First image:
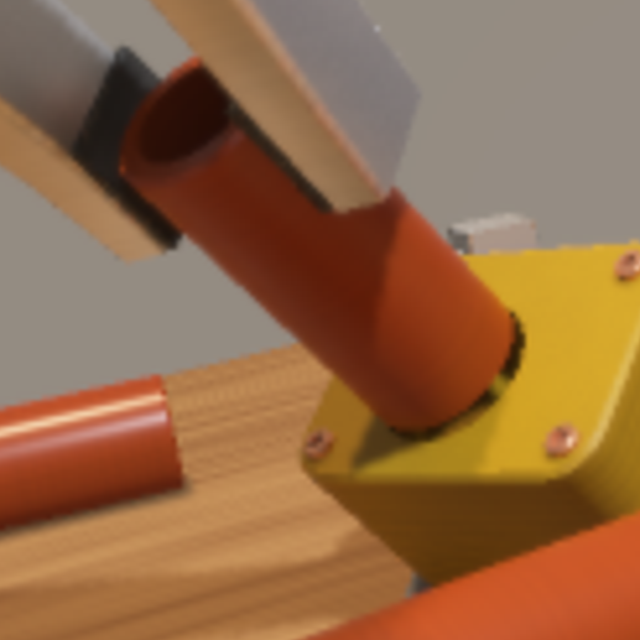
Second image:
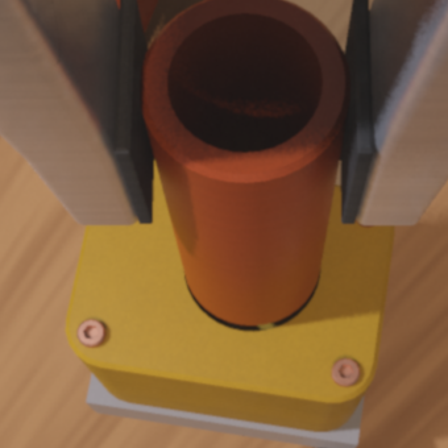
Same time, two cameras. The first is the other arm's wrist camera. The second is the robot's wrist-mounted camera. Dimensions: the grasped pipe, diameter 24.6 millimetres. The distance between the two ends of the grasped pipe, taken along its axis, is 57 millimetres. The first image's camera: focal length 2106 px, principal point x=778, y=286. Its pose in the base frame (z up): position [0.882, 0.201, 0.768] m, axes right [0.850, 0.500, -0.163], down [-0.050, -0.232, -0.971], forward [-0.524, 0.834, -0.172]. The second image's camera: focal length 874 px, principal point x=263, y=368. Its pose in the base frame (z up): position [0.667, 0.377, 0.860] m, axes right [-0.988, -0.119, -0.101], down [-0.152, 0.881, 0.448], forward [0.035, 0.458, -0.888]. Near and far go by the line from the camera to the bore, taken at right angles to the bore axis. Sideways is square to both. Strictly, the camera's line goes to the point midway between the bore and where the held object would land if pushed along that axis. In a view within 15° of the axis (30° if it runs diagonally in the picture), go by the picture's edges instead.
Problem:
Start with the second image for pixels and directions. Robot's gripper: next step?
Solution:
It's lined up and straight, so guide it straight in.
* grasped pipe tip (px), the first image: x=441, y=359
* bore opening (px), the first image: x=452, y=371
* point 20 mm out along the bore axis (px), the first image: x=374, y=291
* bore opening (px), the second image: x=252, y=265
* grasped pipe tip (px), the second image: x=252, y=259
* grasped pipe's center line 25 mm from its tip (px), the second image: x=249, y=200
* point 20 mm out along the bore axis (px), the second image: x=250, y=222
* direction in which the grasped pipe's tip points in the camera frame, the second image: [0.00, 0.24, 0.97]
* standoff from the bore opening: 3 mm
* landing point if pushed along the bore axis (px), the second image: x=252, y=265
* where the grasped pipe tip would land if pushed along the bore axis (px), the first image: x=452, y=371
